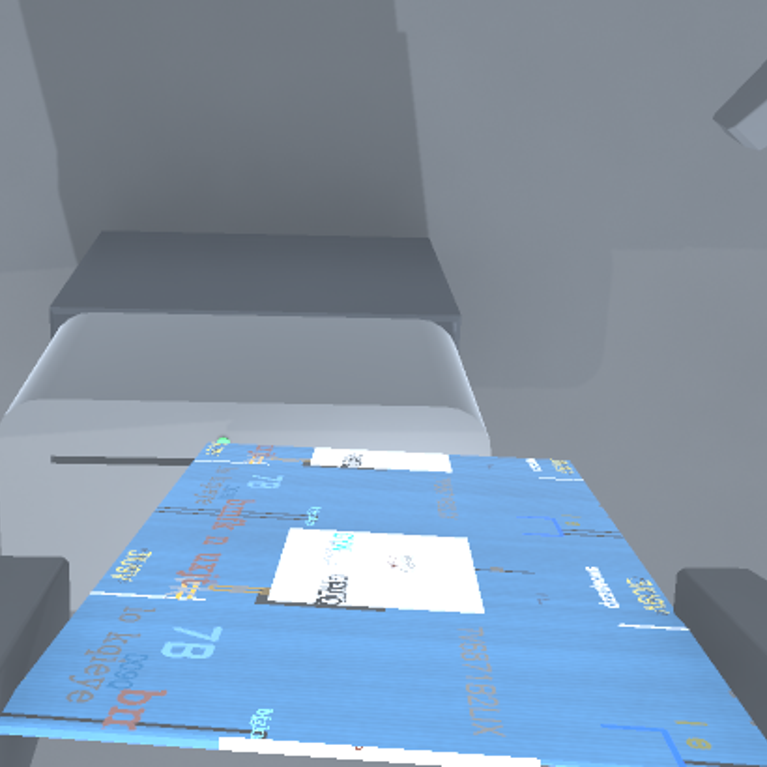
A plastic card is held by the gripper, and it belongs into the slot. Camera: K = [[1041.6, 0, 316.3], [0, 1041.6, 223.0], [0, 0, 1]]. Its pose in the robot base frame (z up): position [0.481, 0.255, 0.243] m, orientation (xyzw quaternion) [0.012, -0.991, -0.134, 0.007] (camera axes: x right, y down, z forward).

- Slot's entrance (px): x=223, y=462
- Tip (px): x=386, y=453
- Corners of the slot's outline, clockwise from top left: x=56, y=456, x=389, y=462, x=388, y=469, x=57, y=463
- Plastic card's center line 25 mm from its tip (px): x=385, y=501
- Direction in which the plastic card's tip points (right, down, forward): [0.07, -0.02, 1.00]
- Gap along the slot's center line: 7.7 mm
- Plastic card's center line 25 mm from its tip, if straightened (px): x=401, y=548
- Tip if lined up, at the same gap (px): x=219, y=487
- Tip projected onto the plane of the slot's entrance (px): x=382, y=430

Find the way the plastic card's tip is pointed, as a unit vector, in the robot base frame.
[-0.09, 0.25, -0.96]

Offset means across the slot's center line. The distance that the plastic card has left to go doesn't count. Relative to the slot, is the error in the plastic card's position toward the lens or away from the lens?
Toward the lens

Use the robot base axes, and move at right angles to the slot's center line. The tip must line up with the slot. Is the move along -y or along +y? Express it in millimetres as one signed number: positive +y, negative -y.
6.1

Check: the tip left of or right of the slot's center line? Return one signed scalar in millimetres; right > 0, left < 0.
25.0

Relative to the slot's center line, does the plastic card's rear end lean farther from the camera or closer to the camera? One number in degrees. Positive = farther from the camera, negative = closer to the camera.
-14

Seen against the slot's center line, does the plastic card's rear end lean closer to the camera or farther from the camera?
Closer

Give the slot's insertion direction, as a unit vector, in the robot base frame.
[0.00, 0.00, -1.00]

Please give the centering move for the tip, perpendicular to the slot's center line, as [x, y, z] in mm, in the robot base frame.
[24.9, 6.1, 0.0]

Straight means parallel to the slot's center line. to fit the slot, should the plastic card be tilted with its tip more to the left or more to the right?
left

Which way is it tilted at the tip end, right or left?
right
